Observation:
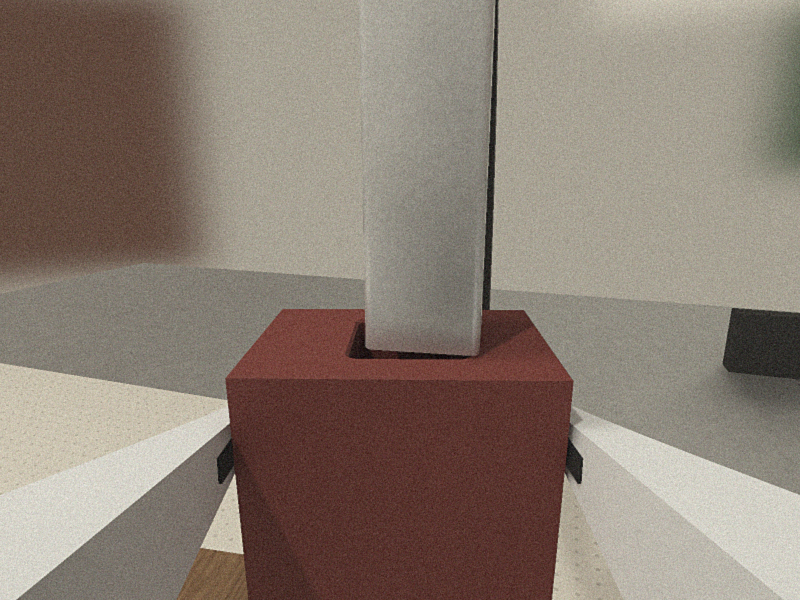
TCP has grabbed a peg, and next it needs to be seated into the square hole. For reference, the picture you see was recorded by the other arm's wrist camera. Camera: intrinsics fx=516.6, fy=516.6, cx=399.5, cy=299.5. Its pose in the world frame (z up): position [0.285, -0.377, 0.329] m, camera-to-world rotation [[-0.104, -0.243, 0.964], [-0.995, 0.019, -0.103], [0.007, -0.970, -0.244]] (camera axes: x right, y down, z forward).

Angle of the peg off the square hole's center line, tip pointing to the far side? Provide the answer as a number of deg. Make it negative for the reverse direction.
0
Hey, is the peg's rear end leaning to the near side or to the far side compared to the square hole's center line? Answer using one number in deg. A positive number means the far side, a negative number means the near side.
0
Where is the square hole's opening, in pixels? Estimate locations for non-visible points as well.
[408, 336]
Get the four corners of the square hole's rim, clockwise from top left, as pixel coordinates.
[359, 319], [458, 320], [469, 358], [347, 357]
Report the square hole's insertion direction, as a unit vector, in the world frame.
[0.03, -0.01, -1.00]
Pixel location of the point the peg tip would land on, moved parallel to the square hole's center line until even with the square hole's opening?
[427, 336]
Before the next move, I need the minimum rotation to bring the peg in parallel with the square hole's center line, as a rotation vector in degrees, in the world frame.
[0, 0, 0]
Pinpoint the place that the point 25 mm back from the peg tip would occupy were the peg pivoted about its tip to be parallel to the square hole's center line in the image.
[429, 215]
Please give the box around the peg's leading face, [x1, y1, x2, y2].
[363, 314, 481, 356]
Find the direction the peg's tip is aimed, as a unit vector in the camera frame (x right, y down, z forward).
[0.00, 0.96, 0.28]
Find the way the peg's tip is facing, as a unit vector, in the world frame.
[0.03, -0.01, -1.00]
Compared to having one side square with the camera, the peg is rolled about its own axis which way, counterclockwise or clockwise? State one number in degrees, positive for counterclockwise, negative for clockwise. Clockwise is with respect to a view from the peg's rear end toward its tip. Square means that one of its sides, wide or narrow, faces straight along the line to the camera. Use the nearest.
-7
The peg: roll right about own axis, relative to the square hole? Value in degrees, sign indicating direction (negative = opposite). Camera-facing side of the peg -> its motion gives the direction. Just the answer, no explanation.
-8
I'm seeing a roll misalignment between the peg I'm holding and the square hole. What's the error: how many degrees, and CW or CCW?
8° CW
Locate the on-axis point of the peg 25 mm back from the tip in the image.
[429, 215]
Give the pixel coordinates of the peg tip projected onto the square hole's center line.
[408, 333]
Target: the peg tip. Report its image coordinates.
[427, 333]
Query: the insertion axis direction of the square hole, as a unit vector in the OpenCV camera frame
[0.00, 0.96, 0.28]
